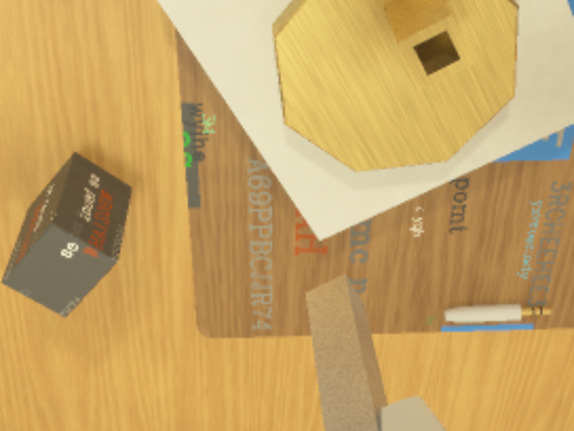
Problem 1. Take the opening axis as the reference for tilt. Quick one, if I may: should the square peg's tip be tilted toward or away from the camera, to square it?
Toward

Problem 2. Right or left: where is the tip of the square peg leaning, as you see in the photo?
left

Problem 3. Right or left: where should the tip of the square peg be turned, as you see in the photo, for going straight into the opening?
right

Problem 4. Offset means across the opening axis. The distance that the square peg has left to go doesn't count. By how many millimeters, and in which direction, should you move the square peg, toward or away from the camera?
11 mm toward the camera

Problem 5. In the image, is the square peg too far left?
Yes

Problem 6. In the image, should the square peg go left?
No
